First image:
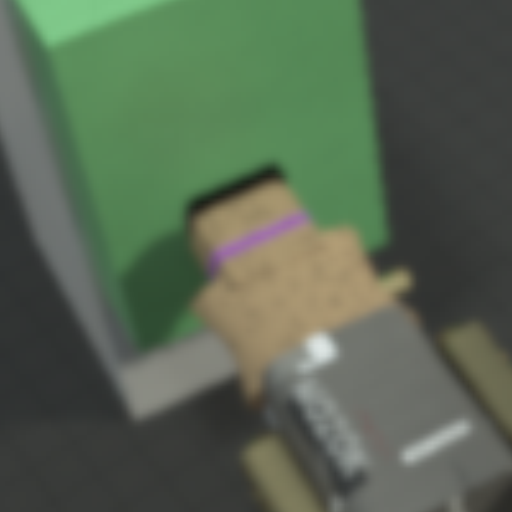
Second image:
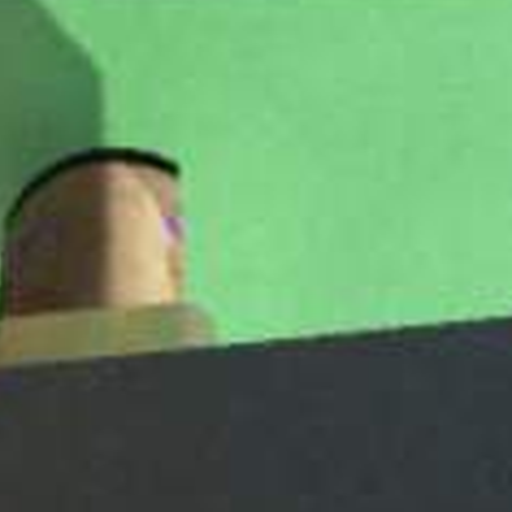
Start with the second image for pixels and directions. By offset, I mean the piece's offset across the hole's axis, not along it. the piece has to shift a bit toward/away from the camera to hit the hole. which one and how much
away, 1 mm
